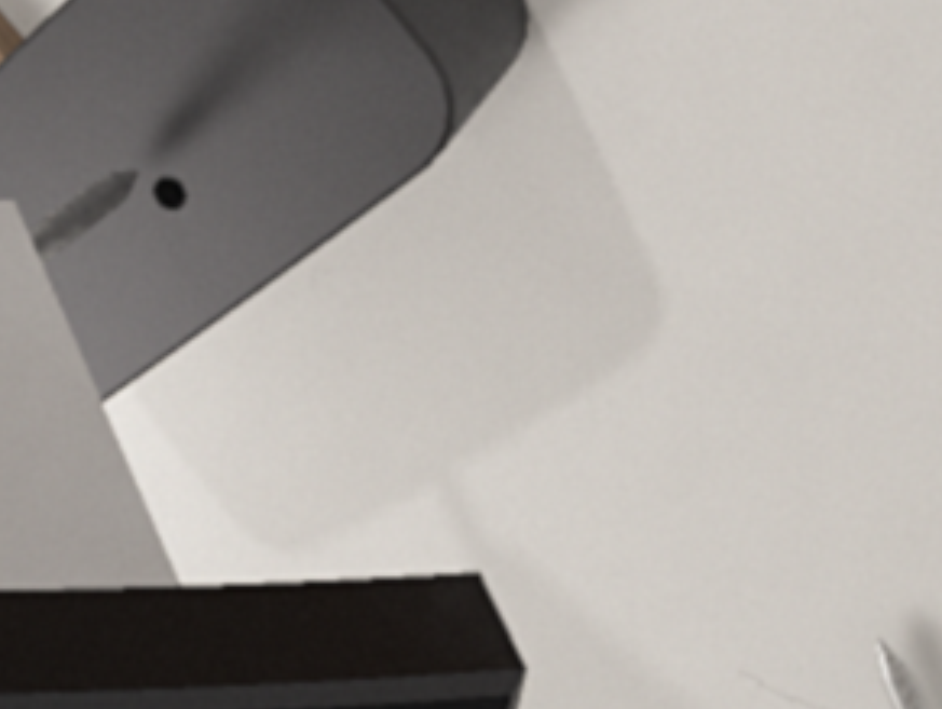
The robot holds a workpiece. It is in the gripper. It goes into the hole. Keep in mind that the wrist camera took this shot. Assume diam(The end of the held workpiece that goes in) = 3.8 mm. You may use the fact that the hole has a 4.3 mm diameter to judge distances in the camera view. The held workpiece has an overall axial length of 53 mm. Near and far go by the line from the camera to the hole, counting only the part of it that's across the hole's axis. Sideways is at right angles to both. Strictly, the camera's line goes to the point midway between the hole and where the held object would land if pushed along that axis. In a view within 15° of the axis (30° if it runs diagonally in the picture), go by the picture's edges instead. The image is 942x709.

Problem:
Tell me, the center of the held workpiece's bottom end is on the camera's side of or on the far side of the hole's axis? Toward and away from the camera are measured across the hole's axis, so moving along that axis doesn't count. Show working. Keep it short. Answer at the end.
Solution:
Tip at (136, 172), hole at (169, 193)
Gap along the axis ≈ 1.2 mm
Pushed straight in, it lands at (141, 168)
Its miss has a component of 5.9 px away from the camera
Scale that way ≈ 7.34 px/mm
Offset = 5.9 / 7.34 = 0.8 mm
Answer: Far side
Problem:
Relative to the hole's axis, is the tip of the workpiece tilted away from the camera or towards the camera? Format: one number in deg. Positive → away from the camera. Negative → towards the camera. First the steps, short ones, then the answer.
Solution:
If it were straight, the workpiece would be seen about 34° from end-on
It's seen about 32° from end-on
Its back end leans 34 - 32 = 2° towards the camera, so its tip points away from the camera
Answer: 2
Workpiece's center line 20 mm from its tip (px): (53, 233)
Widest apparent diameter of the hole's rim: 38 px
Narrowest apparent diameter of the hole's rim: 31 px
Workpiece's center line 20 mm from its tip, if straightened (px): (52, 240)
